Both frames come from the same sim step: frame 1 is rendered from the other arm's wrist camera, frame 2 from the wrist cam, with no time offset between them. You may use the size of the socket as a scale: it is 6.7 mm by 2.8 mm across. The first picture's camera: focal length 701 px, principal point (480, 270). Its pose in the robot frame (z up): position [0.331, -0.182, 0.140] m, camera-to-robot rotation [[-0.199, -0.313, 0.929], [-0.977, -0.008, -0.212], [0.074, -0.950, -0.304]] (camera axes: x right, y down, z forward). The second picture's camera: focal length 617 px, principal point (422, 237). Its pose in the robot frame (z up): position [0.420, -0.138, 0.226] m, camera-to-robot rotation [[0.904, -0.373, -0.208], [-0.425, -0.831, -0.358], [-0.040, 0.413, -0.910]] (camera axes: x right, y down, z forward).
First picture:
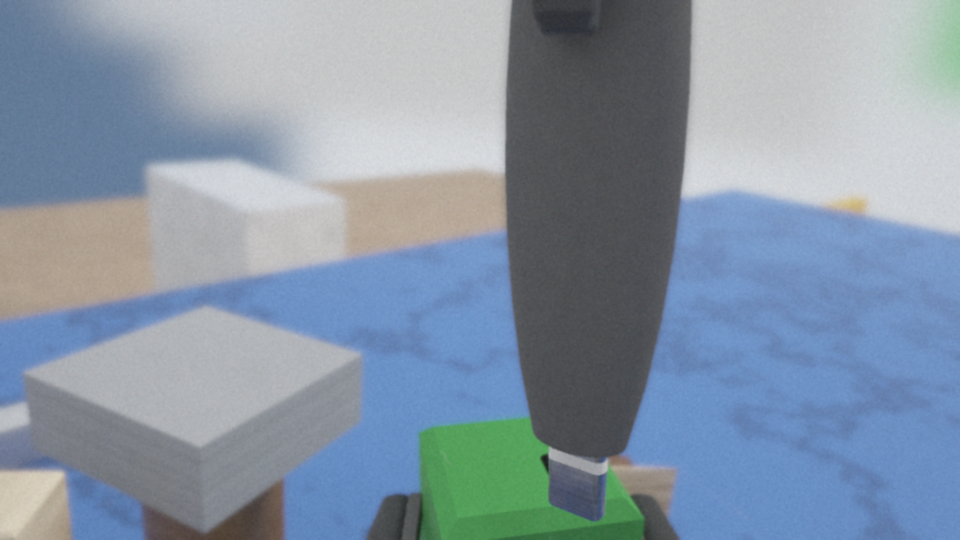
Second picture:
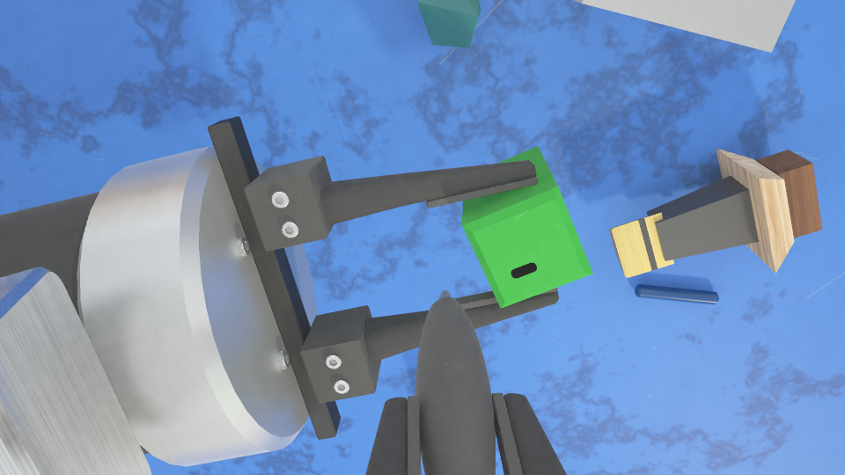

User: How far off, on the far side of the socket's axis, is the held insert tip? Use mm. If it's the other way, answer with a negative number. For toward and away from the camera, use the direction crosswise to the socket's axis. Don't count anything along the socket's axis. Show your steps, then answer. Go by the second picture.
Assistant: The second picture: tip at (441, 300), socket at (523, 270)
The first picture: tip at (575, 508), socket at (554, 467)
Let g be the gap along the axis, d the offset away from the second picture's camera, and s the offset to the right in the second picture
s ≈ -20.6 mm
In the second picture it looks 3.3 mm out along the axis: 0.41 g + 0.9 d + 0.14 s = 3.3
In the first picture it looks -3.8 mm out along the axis: 0.83 g - 0.01 d + 0.56 s = -3.8
Solving: g = 9.4 mm, d = 2.6 mm
Final answer: 2.6

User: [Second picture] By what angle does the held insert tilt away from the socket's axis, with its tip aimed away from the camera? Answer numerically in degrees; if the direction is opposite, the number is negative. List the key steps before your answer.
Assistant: Tip at (441, 300)
50 mm back along its center line: (456, 431)
If it were straight, that would be at (430, 435)
The difference has a component of 3.2 px toward the camera
At about 4.96 px/mm, that's 3.2 / 4.96 = 0.6 mm
Its tail end leans asin(0.6 / 50) = 1° that way, so its tip points away from the camera
Final answer: 1

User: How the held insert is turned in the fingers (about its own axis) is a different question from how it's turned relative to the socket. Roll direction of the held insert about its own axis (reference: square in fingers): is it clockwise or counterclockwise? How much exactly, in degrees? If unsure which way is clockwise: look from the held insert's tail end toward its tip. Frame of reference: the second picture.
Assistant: Clockwise, 25 degrees

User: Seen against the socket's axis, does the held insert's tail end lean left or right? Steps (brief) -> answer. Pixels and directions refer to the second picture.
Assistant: Tip at (441, 300)
50 mm back along its center line: (456, 431)
If it were straight, that would be at (430, 435)
The difference has a component of 26.4 px right
At about 6.0 px/mm, that's 26.4 / 6.0 = 4.4 mm
Its tail end leans asin(4.4 / 50) = 5° that way, so its tip points left
Final answer: Right

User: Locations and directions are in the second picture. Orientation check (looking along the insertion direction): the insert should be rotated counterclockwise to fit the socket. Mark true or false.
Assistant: False

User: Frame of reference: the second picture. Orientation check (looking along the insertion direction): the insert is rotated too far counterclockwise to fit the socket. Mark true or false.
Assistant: True
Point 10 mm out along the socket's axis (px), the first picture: (558, 400)
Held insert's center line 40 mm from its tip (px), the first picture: (593, 101)
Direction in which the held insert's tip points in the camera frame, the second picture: [-0.02, -0.34, 0.94]
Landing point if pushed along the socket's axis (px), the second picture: (443, 284)
